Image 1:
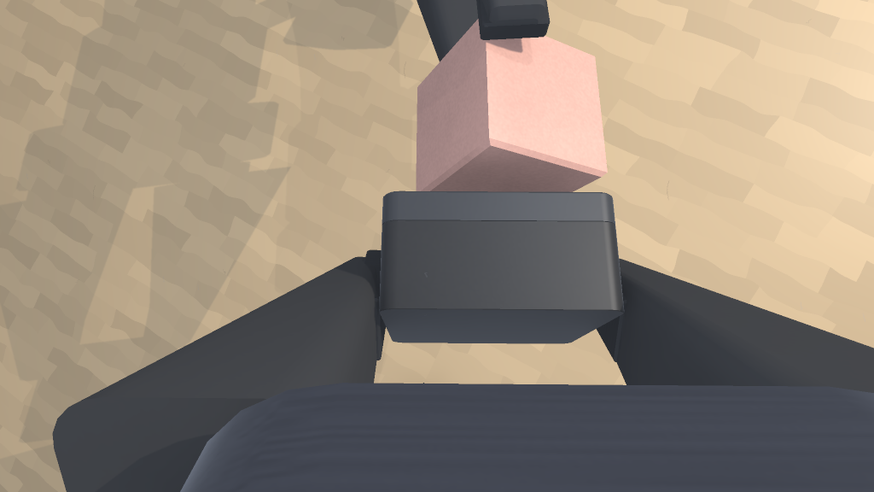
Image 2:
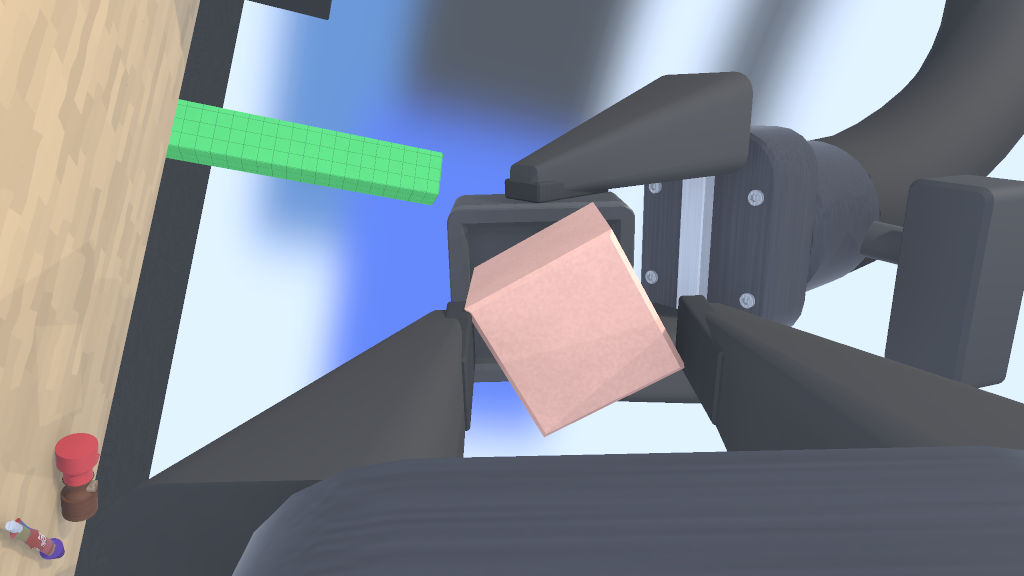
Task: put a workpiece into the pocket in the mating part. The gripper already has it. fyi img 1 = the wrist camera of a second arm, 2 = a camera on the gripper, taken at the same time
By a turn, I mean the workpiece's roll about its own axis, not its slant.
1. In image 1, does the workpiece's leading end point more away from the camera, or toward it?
toward
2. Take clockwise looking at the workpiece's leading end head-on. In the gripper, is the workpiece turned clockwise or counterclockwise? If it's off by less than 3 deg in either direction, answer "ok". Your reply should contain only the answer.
clockwise
